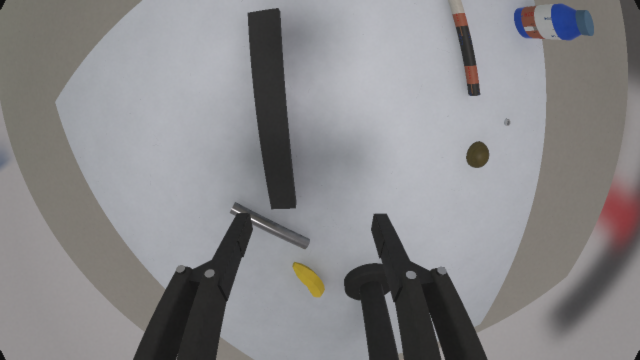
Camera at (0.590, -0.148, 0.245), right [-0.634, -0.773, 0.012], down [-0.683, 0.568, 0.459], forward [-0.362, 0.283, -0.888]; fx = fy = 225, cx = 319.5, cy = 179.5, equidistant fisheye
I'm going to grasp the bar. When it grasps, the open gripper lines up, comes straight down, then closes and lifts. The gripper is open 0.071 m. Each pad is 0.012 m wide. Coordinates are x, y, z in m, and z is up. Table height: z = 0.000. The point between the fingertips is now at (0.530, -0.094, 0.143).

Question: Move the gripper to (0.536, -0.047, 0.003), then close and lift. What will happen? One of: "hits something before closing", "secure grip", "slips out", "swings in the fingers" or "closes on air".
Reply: secure grip

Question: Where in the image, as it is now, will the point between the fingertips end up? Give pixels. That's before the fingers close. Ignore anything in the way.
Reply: (279, 165)

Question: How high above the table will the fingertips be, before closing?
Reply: 0.003 m

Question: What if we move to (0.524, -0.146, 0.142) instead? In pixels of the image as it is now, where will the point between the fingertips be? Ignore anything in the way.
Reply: (391, 177)

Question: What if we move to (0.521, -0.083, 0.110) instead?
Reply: (307, 209)
